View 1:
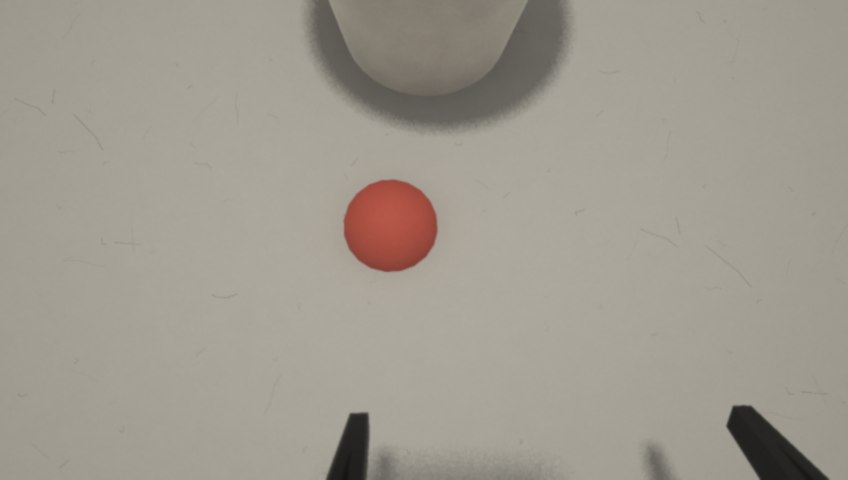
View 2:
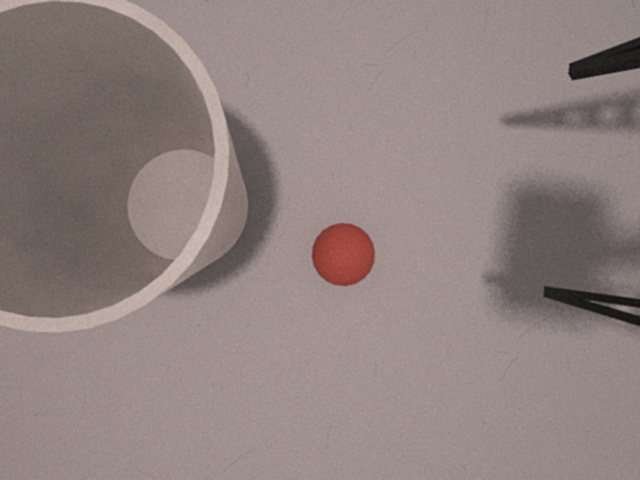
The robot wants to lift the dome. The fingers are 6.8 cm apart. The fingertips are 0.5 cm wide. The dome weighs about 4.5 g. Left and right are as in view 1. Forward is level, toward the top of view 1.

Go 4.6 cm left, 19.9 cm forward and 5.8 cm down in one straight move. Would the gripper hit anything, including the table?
Yes.
